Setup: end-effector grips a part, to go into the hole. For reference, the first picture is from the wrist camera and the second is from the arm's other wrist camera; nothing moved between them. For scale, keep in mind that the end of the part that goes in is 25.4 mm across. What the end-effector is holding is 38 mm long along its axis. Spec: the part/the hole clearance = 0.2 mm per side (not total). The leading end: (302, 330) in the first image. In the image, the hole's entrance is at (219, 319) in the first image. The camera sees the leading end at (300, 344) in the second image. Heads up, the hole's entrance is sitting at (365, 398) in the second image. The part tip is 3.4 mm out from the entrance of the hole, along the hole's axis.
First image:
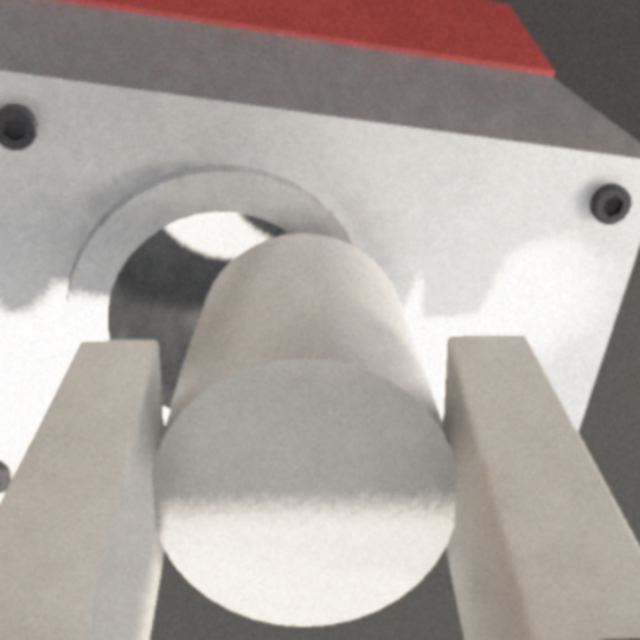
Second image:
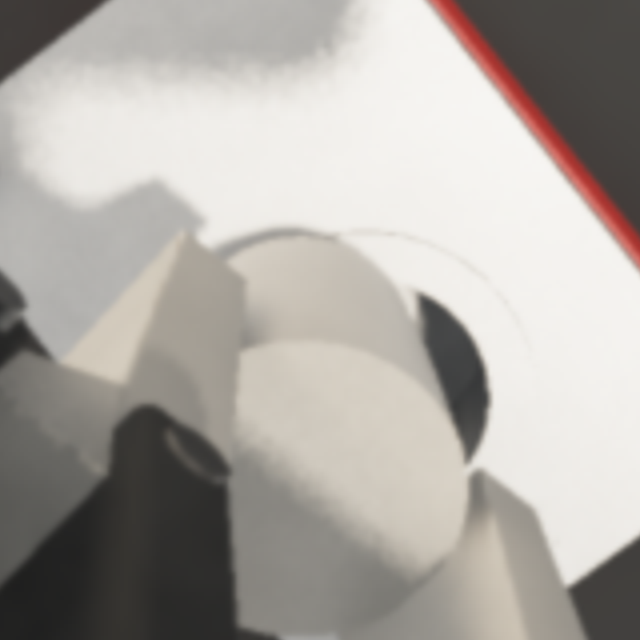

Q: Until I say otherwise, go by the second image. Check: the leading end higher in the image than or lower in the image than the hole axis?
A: higher
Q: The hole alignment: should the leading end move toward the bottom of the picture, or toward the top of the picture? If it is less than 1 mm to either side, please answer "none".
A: down
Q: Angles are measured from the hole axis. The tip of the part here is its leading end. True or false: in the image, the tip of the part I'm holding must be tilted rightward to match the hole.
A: True
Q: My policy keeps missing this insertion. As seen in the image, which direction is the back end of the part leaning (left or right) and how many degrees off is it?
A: Right, 5 degrees
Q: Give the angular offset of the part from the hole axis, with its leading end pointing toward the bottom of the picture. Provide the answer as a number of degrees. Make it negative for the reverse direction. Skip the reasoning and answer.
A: -8
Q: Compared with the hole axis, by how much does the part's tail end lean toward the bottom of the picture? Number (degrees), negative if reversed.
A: +8
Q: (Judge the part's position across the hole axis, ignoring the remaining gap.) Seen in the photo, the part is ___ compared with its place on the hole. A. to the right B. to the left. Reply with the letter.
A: B
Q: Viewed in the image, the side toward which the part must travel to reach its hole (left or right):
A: Right
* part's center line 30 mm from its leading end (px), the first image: (303, 455)
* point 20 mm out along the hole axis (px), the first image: (239, 400)
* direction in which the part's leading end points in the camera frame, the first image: [0.01, -0.47, 0.88]
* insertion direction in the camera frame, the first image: [-0.14, -0.51, 0.85]
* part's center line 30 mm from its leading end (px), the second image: (301, 456)
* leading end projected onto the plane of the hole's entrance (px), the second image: (302, 338)
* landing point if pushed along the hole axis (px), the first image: (297, 318)
